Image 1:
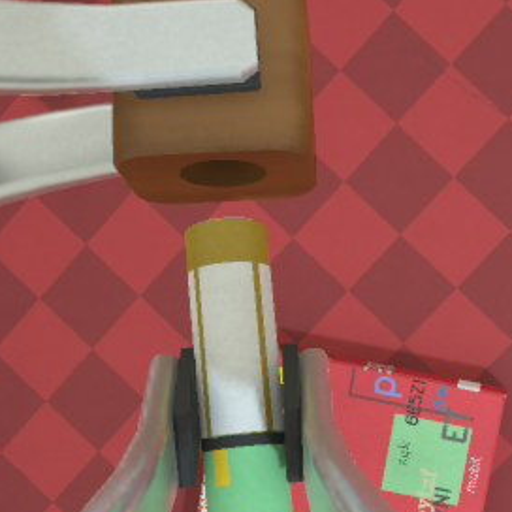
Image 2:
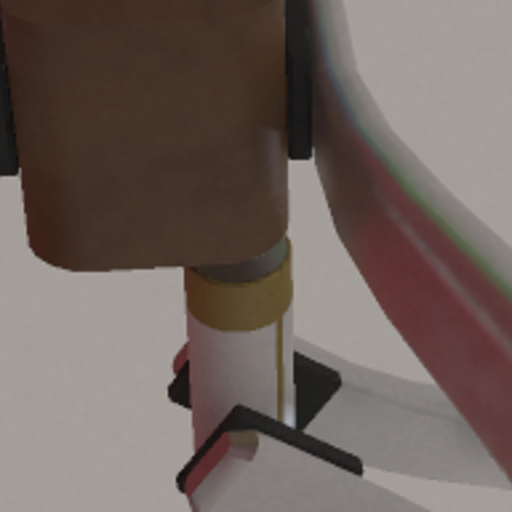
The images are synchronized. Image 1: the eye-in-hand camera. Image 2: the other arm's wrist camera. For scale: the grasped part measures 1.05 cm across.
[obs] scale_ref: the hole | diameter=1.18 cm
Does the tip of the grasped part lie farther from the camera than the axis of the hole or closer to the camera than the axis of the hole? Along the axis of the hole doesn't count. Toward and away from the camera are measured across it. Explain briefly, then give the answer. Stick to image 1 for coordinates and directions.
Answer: Image 1: tip at (225, 227), hole at (223, 173)
Image 2: tip at (237, 247), hole at (181, 176)
Let g be the gap along the axis, d the offset away from image 1's camera, and s the offset to the right in image 1
s ≈ 0.1 mm
In image 1 it looks 6.9 mm out along the axis: 0.95 g + 0.31 d = 6.9
In image 2 it looks 4.9 mm across the axis (right is positive): -1.0 d - 0.09 s = 4.9
Solving: g = 8.9 mm, d = -4.9 mm
Answer: Closer

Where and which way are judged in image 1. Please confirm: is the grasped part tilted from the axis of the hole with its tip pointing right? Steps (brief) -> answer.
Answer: Tip at (225, 227)
30 mm back along its center line: (245, 460)
If it were straight, that would be at (232, 461)
The difference has a component of 13.0 px right
At about 8.12 px/mm, that's 13.0 / 8.12 = 1.6 mm
Its rear end leans asin(1.6 / 30) = 3° that way, so its tip points left
Answer: No
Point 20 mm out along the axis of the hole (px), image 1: (227, 319)
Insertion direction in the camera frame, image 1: [-0.05, -0.98, 0.17]
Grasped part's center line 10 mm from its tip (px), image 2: (240, 326)
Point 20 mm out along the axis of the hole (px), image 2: (192, 346)
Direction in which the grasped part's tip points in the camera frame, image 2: [-0.01, -0.88, -0.48]
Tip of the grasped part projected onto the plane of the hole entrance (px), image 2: (234, 169)
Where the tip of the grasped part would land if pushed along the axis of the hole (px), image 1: (223, 162)
